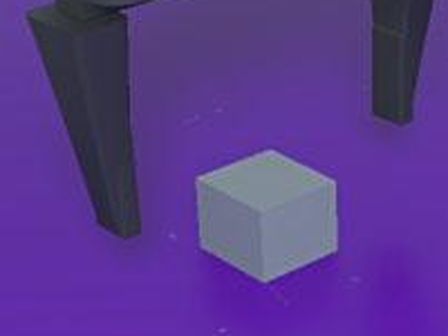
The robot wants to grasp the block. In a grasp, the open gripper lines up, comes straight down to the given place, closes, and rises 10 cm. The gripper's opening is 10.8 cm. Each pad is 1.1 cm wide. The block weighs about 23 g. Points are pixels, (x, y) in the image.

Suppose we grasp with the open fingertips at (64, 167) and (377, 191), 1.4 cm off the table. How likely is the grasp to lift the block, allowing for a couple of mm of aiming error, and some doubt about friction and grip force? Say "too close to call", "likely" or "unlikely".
unlikely
